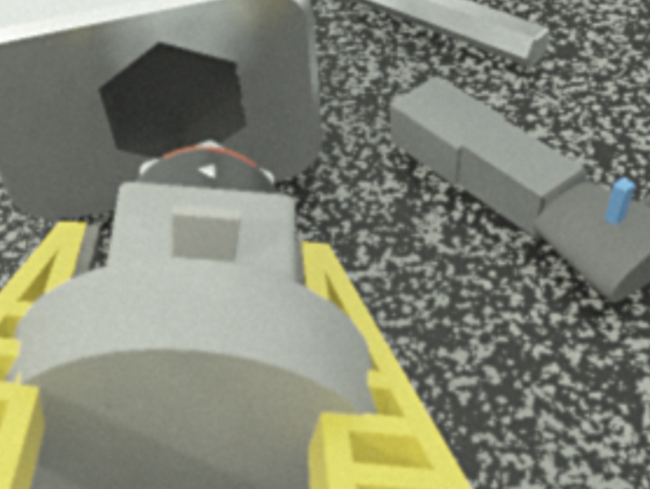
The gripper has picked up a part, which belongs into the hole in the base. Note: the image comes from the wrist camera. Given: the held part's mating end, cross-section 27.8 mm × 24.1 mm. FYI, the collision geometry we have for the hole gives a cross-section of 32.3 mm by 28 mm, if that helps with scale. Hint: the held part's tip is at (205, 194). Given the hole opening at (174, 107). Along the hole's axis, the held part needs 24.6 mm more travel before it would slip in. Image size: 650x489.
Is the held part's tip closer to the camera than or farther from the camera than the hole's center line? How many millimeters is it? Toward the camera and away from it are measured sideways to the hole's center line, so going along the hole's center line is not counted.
Farther, 1.6 mm
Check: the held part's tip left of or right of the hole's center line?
Right
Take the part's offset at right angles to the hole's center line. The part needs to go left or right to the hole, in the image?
Left
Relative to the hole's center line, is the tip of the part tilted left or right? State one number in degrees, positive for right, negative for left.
+8
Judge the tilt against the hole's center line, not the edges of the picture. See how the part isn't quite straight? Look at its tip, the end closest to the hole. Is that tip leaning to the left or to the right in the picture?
Right
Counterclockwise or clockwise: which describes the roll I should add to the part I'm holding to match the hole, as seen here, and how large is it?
Counterclockwise, 13°.
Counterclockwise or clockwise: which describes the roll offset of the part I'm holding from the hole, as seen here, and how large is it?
Clockwise, 13°.
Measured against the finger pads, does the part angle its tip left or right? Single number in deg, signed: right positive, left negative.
0
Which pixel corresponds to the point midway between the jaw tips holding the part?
(192, 245)
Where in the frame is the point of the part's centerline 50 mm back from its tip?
(187, 427)
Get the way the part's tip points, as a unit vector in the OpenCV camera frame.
[0.08, -0.78, 0.62]
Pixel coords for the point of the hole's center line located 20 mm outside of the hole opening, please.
(180, 173)
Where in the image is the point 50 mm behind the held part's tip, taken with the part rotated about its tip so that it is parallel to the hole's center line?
(233, 421)
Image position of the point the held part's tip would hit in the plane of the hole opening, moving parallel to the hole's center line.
(195, 111)
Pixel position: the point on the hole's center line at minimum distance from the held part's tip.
(182, 190)
